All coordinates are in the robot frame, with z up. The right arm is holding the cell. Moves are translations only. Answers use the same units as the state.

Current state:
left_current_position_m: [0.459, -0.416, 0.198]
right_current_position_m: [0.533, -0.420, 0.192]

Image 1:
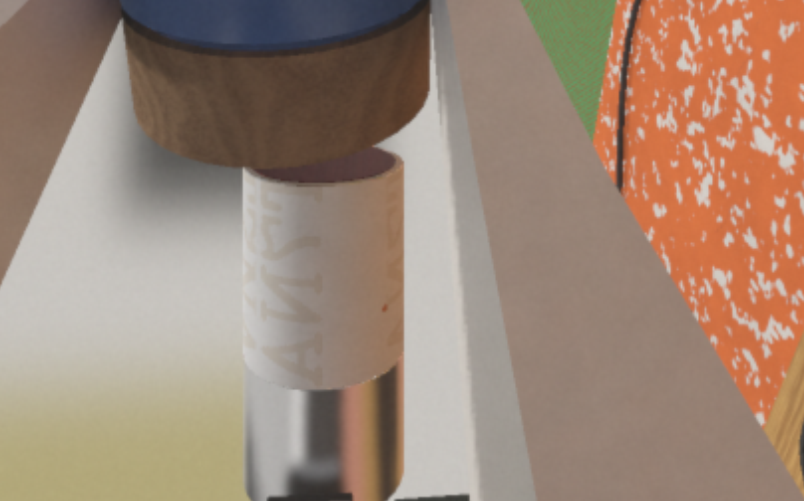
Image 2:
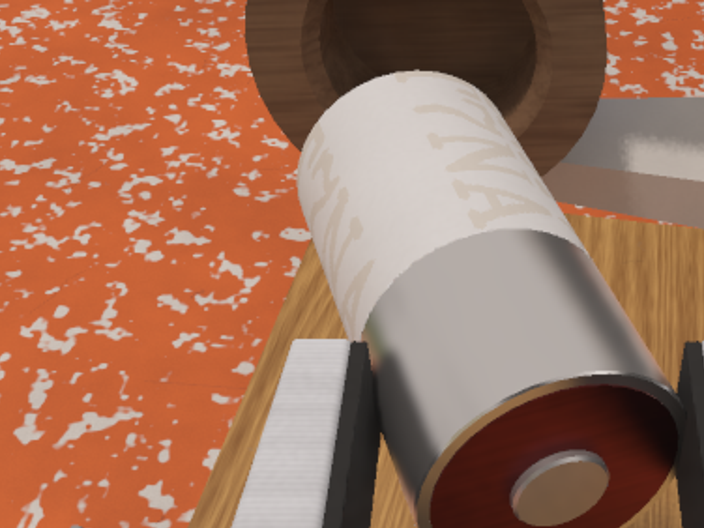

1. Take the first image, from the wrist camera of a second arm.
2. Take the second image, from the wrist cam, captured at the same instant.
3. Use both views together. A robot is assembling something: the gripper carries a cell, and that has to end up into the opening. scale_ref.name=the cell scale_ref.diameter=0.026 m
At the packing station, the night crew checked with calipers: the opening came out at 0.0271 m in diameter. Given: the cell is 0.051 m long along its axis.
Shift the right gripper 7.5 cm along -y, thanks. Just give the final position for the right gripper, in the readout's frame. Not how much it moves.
[0.533, -0.495, 0.192]
